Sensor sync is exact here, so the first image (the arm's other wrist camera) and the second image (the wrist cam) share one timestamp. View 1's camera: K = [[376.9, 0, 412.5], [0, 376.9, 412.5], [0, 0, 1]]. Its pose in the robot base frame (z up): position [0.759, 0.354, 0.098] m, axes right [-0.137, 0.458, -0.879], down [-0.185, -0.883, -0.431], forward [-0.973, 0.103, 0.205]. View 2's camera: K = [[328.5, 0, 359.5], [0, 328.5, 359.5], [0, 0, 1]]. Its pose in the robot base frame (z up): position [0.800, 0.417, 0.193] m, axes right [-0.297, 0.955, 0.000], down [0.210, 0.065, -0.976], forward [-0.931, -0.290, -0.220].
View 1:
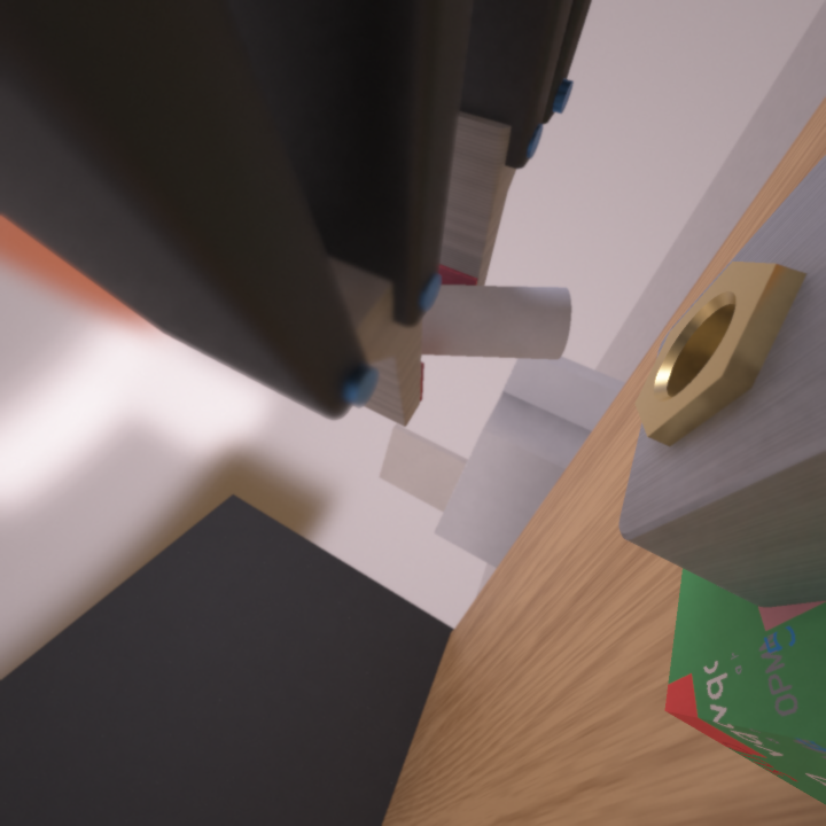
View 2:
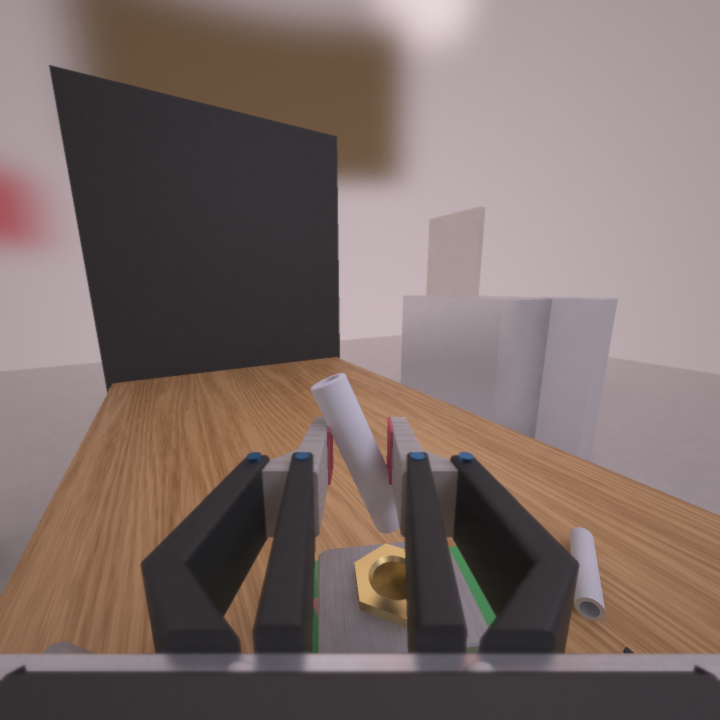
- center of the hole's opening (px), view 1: (690, 348)
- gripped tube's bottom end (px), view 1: (559, 324)
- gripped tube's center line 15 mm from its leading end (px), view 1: (489, 322)
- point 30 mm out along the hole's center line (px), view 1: (540, 291)
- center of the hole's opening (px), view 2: (394, 576)
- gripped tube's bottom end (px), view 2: (391, 519)
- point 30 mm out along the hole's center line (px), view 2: (396, 515)
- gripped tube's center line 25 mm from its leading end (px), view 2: (368, 469)
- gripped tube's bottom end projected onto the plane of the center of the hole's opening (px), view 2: (390, 565)
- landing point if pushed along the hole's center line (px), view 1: (671, 368)
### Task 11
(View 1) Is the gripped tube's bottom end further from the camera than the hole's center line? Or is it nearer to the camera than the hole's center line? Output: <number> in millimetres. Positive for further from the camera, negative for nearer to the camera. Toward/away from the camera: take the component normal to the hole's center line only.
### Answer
+3
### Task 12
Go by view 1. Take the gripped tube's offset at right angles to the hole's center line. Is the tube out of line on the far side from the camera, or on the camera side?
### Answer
On the far side from the camera, 3 mm.
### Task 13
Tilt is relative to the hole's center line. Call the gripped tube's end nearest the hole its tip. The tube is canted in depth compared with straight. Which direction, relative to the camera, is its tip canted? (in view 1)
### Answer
Away from the camera
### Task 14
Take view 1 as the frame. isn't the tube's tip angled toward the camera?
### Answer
no
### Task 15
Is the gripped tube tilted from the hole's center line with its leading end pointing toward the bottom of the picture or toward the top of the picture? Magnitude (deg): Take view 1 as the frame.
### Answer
19° up
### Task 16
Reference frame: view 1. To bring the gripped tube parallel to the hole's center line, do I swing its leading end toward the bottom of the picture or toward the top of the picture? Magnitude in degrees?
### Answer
19° down
